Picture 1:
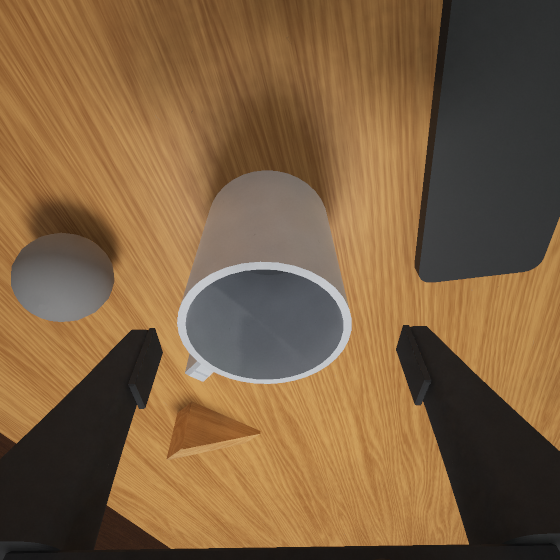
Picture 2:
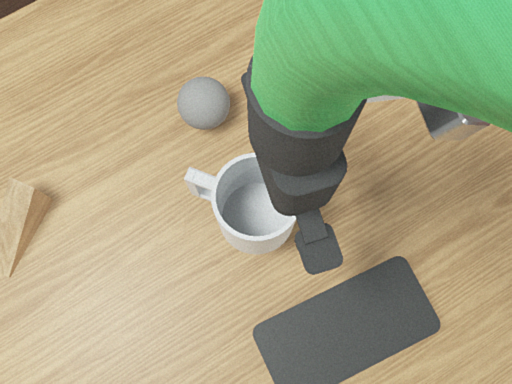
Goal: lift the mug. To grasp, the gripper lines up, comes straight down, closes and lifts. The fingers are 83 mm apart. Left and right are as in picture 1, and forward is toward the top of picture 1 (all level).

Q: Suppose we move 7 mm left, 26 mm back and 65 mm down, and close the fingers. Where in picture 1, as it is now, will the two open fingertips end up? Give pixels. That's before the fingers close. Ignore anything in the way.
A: (187, 281) and (342, 279)

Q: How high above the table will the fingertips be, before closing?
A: 46 mm

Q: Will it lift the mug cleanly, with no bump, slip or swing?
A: Yes.

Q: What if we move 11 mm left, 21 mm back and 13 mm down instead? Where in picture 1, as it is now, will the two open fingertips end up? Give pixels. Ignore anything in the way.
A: (152, 350) and (353, 348)

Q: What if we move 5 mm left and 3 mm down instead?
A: (146, 332) and (381, 329)

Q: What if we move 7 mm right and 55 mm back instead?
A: (201, 424) and (388, 421)

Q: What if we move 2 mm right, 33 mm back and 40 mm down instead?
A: (197, 324) and (365, 322)

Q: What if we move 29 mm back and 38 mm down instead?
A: (192, 321) and (364, 319)

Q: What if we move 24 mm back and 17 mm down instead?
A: (181, 348) and (376, 345)

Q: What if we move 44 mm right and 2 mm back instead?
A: (285, 341) and (522, 338)

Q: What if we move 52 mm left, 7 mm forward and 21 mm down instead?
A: (32, 286) and (251, 283)
